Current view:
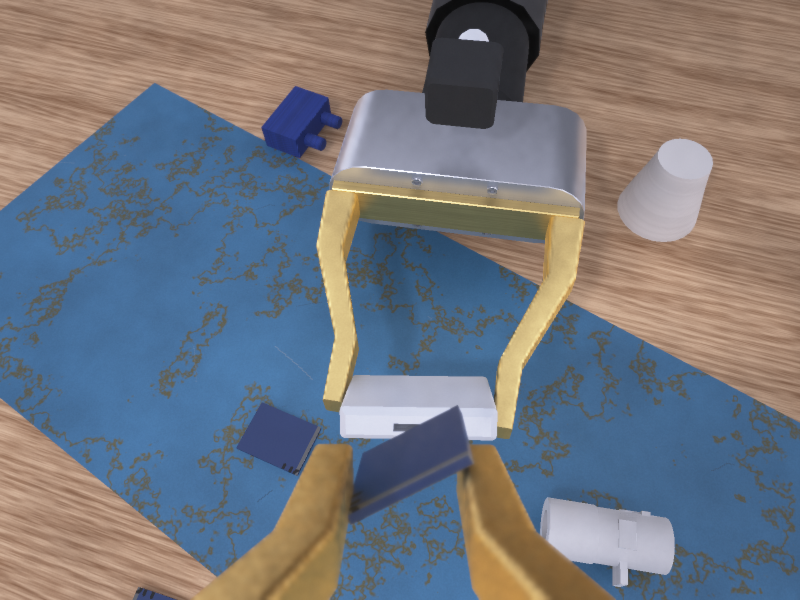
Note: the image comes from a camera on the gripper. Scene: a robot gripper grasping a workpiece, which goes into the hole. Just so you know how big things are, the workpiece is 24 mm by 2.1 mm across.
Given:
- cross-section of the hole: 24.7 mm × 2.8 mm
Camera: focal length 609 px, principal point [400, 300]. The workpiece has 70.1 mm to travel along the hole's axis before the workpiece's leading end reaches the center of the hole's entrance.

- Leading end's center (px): [412, 433]
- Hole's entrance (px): [428, 428]
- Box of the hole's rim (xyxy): [392, 423, 464, 432]
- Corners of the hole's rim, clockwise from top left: [392, 423], [464, 424], [464, 432], [393, 431]
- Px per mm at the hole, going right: 2.9
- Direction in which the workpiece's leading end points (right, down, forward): [0.04, -0.09, 1.00]
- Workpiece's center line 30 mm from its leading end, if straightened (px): [408, 502]
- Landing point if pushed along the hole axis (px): [416, 348]
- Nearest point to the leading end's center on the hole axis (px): [429, 548]
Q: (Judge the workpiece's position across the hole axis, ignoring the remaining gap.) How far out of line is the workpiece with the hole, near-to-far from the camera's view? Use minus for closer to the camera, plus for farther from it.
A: -28 mm
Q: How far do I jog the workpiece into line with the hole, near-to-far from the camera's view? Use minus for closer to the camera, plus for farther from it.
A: +28 mm
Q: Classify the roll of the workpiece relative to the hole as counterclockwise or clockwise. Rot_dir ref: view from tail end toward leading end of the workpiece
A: Counterclockwise
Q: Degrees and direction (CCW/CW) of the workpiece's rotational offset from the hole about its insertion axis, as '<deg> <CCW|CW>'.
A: 28 CCW
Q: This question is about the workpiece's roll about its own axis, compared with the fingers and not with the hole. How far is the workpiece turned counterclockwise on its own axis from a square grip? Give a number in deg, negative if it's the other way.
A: 28
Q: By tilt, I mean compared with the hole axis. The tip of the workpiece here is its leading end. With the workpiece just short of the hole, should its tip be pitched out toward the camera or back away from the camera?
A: Out toward the camera
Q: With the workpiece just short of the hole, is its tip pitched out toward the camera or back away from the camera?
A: Back away from the camera
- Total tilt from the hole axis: 6 degrees
